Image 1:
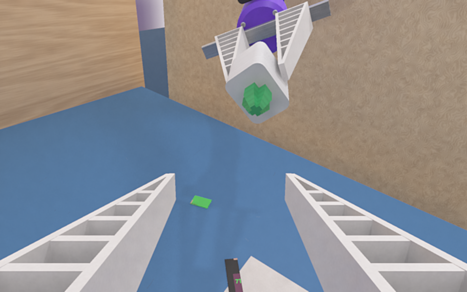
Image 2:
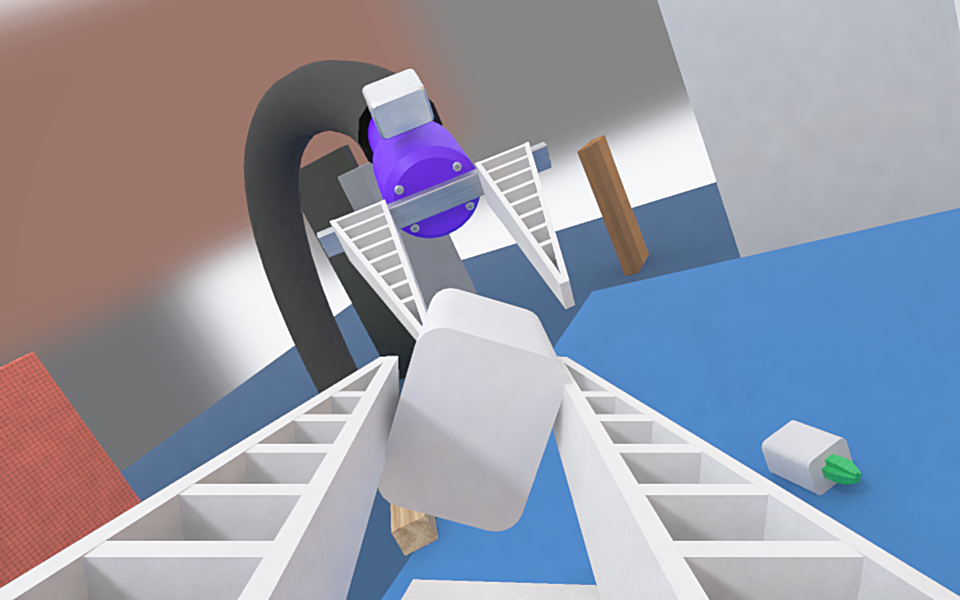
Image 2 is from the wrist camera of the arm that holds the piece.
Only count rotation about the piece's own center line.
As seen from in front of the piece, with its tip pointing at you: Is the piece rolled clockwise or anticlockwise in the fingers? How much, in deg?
17 degrees anticlockwise
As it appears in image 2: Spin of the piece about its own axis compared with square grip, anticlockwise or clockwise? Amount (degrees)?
17 degrees clockwise
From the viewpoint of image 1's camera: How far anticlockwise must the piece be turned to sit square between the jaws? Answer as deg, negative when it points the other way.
-17
